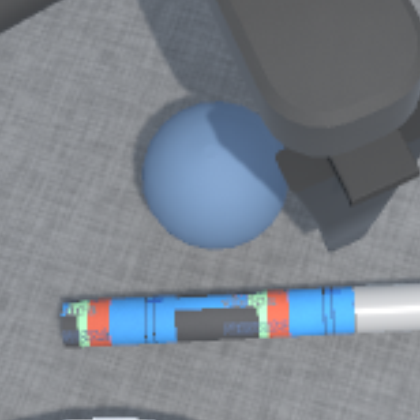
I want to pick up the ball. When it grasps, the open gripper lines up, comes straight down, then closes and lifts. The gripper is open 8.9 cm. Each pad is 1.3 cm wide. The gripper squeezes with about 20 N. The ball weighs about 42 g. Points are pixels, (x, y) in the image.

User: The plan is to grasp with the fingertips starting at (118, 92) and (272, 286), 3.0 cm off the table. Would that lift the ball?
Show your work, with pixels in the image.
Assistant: Way in: clear.
The fingers overlap it by 2.1 cm from their tips.
Width at the pads: 4.9 cm
Once gripped, the pads press on it about 15° from head-on.
Weight: about 42 g
Center of mass: (216, 175), 0.9 cm horizontally from the middle of where it's gripped
The pads can hold that.
Answer: Yes.
